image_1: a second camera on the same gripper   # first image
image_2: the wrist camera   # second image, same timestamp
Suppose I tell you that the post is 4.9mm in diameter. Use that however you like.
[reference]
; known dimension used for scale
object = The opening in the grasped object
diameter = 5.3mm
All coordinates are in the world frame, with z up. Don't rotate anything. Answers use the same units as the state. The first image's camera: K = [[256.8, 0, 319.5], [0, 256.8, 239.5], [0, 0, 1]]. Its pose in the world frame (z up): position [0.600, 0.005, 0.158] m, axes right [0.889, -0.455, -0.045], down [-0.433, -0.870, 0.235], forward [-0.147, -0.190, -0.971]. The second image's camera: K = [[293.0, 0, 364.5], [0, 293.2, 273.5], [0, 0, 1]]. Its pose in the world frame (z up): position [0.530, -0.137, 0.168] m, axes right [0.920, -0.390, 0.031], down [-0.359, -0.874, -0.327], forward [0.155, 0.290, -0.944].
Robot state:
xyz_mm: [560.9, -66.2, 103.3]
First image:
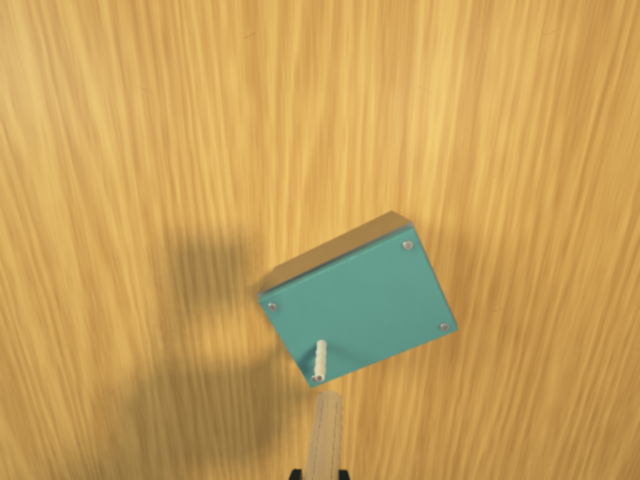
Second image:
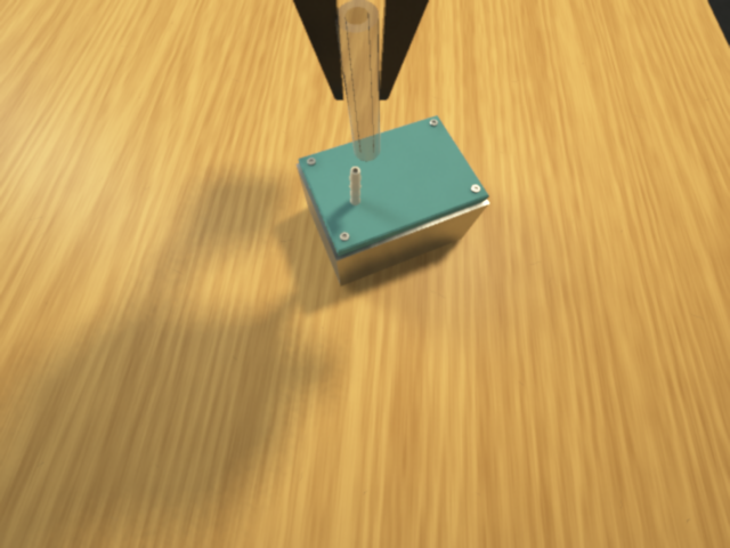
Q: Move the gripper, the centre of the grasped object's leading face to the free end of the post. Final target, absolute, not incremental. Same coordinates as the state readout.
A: [556.8, -64.7, 92.2]
